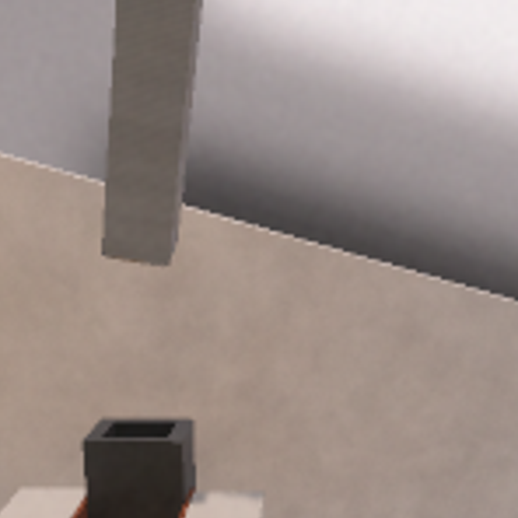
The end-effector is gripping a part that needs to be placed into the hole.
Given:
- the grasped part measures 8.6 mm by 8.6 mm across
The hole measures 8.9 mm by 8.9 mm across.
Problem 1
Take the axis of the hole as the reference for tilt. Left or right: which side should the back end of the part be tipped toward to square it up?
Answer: Left
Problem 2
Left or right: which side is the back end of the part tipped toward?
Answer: Right
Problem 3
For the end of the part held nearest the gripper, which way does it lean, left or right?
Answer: right
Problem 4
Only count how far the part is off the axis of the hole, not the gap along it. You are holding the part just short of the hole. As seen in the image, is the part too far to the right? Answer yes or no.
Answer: Yes
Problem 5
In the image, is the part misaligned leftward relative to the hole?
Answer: No
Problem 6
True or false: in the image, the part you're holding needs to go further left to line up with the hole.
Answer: True
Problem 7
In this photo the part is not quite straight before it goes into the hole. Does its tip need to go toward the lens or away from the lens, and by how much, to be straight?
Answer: Toward the lens, 16°
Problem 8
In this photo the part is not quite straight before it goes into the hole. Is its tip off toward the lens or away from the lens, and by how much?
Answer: Away from the lens, 16°
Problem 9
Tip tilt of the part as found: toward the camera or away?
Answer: As found, the tip is tilted 16° away from the camera.
